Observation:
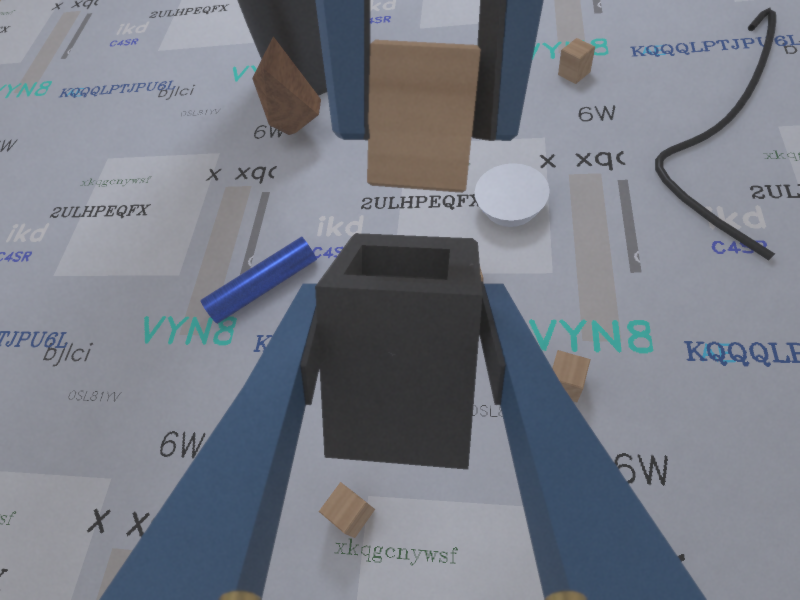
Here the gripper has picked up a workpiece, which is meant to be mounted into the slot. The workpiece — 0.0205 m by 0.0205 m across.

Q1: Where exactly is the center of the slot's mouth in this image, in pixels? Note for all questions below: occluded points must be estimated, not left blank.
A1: (400, 260)

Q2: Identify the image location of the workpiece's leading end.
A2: (420, 181)

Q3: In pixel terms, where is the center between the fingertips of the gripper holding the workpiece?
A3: (424, 139)

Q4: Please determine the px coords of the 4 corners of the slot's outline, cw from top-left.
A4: (361, 245), (450, 249), (447, 279), (343, 274)

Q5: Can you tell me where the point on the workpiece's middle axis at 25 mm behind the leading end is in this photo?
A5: (428, 58)

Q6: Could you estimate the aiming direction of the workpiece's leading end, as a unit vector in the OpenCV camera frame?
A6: [-0.05, 0.92, 0.40]

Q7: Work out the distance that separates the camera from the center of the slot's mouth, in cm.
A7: 13.0 cm

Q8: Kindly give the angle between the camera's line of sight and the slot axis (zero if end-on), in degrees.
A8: 72 degrees

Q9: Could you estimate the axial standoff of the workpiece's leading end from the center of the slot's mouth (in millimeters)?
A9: 20.1 mm

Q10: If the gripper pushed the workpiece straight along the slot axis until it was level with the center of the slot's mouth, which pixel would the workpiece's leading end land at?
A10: (418, 266)

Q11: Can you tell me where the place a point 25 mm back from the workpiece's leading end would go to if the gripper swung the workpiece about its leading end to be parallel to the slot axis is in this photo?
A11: (423, 57)

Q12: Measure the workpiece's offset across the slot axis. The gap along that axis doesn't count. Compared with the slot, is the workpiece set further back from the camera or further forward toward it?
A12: Further forward

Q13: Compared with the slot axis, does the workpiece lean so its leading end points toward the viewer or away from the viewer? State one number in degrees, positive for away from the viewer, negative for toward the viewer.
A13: 0

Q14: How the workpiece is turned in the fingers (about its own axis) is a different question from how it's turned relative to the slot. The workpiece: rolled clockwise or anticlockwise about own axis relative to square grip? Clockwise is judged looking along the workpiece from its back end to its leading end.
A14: clockwise

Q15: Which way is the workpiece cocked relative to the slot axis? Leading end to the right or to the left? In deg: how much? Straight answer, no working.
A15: left, 2 degrees

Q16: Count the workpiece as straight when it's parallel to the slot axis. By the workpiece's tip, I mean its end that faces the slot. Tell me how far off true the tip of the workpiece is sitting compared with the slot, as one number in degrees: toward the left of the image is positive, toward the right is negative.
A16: 2°

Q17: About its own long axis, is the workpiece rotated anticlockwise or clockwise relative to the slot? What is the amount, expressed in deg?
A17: clockwise, 1 degree

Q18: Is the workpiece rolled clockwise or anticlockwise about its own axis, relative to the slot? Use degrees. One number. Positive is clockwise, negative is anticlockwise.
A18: 1
